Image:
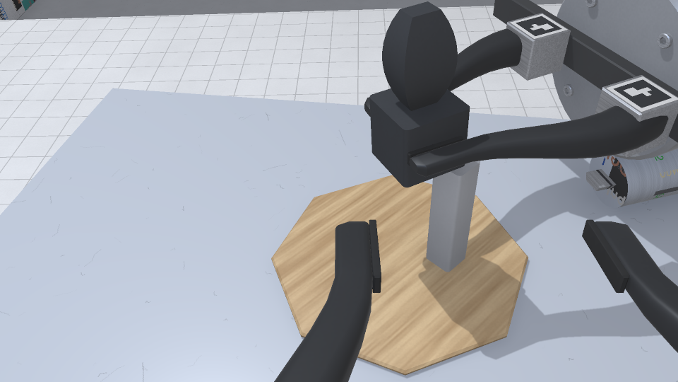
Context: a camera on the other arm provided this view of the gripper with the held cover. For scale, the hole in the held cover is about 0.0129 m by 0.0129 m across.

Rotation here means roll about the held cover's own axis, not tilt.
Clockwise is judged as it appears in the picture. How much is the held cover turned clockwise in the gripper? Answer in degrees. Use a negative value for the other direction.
-3.1
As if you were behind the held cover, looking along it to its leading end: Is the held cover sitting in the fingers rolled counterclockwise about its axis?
yes
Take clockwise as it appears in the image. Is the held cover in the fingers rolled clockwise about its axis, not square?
no
